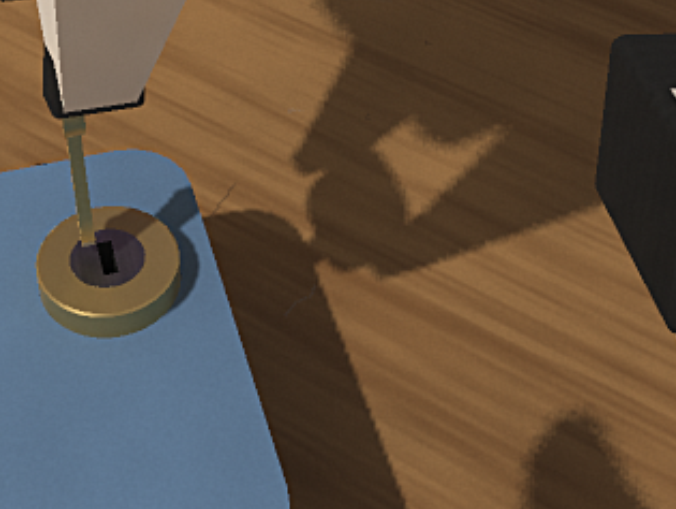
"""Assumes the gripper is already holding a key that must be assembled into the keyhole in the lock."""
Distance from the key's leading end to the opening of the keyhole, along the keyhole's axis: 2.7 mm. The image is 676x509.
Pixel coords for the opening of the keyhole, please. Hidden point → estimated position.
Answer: [107, 257]
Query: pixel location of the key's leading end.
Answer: [87, 241]
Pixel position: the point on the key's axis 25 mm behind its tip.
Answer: [71, 126]
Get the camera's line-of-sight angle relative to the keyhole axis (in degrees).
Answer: 40 deg
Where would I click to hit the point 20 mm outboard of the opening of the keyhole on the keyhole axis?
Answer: [97, 177]
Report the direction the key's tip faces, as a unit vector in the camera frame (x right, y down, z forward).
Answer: [0.03, 0.79, 0.61]
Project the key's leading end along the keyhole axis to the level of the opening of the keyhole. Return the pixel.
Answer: [89, 251]
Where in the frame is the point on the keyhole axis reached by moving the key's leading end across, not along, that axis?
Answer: [106, 247]
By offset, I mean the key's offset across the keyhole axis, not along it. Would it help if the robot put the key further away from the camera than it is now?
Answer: No
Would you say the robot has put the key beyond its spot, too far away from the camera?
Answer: Yes
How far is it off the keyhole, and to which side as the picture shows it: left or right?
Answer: 2.9 mm to the left
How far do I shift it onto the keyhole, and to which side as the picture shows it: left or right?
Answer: 2.9 mm to the right
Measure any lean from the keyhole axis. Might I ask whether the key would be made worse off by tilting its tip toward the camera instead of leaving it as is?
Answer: Yes
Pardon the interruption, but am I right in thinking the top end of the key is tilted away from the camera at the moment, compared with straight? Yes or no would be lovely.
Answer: Yes
